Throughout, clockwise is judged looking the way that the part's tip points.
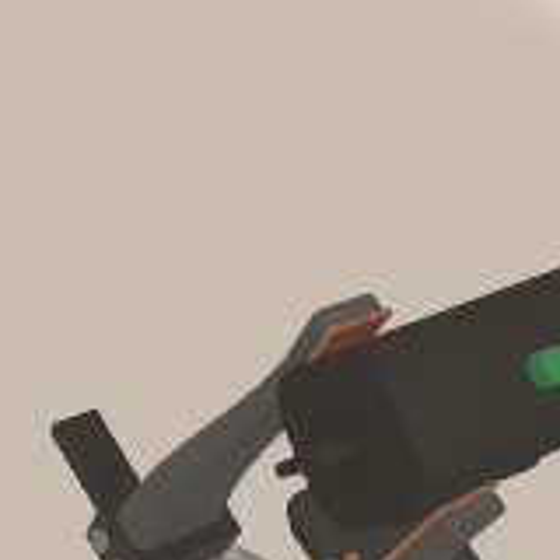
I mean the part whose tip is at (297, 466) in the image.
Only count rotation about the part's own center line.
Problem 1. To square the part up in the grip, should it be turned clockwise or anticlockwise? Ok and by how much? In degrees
Clockwise, 18°
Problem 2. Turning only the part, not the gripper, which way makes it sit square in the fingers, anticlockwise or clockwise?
Clockwise
